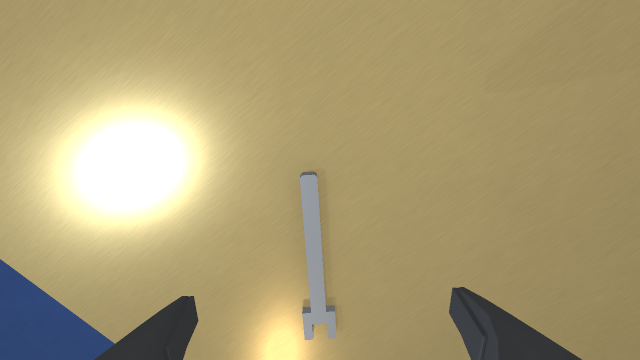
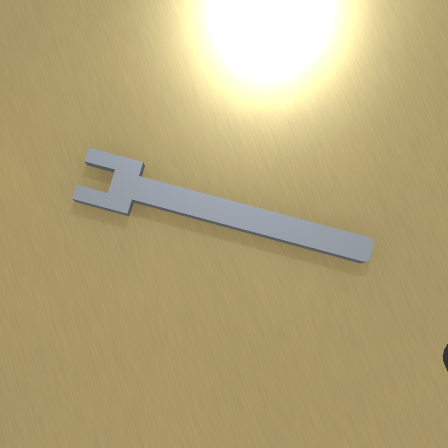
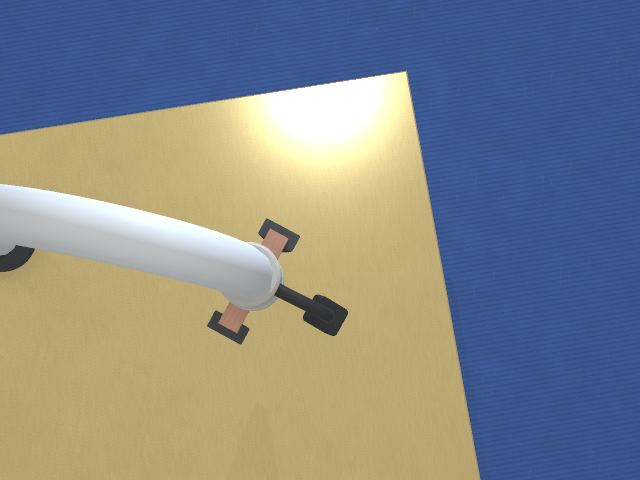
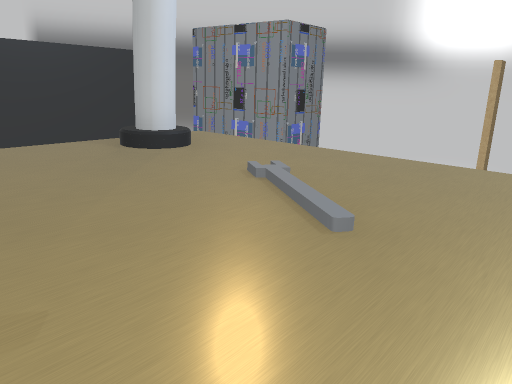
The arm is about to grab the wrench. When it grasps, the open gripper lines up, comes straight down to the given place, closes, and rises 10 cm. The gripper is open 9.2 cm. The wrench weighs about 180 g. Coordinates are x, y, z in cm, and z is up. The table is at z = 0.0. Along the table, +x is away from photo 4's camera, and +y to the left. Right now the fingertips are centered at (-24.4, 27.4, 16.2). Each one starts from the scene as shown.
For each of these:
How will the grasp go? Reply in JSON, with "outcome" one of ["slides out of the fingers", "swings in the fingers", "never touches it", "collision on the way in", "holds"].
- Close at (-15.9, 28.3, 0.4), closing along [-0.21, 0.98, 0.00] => {"outcome": "holds"}
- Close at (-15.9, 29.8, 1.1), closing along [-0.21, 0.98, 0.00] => {"outcome": "never touches it"}
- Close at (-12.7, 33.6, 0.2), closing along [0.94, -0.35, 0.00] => {"outcome": "collision on the way in"}
